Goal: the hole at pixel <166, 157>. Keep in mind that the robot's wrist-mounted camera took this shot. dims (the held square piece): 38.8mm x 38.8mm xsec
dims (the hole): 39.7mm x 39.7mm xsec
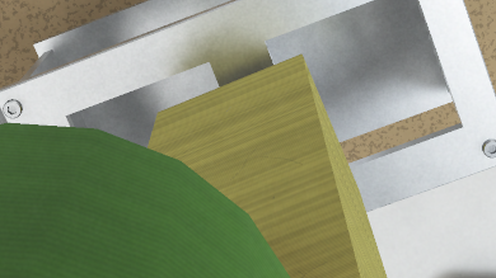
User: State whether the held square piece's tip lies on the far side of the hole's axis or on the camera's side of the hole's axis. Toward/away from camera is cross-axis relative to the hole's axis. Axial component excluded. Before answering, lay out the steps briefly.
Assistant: Tip at [259, 150], hole at [166, 157]
Gap along the axis ≈ 5.5 mm
Pushed straight in, it lands at [259, 143]
Its miss has a component of 22.4 px towards the camera
Scale that way ≈ 3.67 px/mm
Offset = 22.4 / 3.67 = 6.1 mm
Answer: camera's side

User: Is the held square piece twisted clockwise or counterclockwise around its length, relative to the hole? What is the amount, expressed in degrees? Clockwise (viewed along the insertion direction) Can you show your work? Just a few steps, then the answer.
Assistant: Across its tip, its midline runs from [193, 176] to [326, 123]
Matched to the hole, that would run from [192, 174] to [327, 125]
So it's rolled about 2° counterclockwise
Answer: 2° counterclockwise

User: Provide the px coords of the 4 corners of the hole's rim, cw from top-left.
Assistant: [65, 115], [209, 61], [264, 199], [125, 249]

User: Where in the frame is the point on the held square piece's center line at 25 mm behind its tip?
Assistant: [261, 185]

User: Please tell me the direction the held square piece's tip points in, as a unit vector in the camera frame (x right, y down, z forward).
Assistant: [0.00, -0.23, 0.97]

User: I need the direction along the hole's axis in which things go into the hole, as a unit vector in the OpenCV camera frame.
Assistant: [0.00, -0.23, 0.97]

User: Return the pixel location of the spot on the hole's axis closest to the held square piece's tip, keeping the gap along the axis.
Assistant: [164, 165]

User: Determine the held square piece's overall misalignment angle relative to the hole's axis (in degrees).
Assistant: 0
